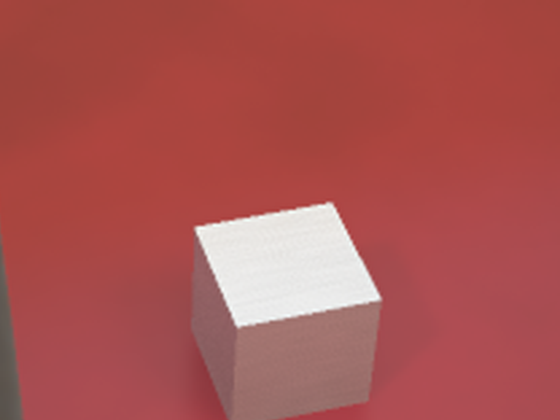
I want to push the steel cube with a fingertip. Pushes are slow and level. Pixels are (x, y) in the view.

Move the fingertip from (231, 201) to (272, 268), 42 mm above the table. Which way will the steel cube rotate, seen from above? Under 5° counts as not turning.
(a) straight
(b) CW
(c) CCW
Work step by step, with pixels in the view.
In the view, it goes mostly down.
The center of mass is at (281, 315). Projected to the push's height, it's at (284, 287).
The push's line passes through the center of mass.
Pushing down, through the center of mass, slides it with almost no turn.
Answer: a
